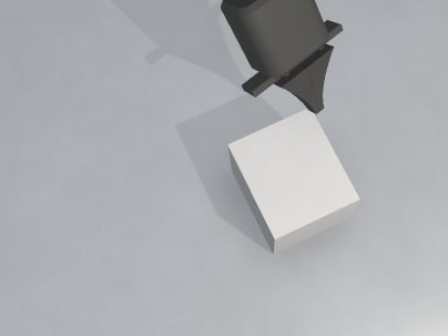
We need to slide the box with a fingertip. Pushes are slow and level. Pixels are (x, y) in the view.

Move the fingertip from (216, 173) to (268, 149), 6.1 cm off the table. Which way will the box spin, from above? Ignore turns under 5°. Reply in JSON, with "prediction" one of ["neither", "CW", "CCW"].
{"prediction": "CW"}
